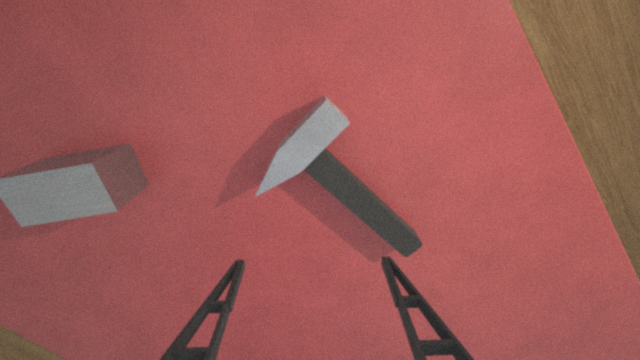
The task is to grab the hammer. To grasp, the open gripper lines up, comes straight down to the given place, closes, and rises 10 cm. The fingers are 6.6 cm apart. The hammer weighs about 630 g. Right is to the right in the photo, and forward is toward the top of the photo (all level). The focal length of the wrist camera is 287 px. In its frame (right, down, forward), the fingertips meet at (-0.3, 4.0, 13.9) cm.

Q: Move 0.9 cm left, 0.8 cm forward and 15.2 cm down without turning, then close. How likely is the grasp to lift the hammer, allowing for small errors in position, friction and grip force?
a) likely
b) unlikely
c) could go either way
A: c

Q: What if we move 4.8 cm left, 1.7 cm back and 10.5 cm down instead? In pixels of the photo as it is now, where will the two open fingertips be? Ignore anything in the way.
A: (215, 195) and (294, 194)

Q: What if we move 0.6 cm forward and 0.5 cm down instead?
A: (245, 245) and (380, 242)

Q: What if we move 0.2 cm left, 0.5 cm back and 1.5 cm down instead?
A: (247, 251) and (369, 249)
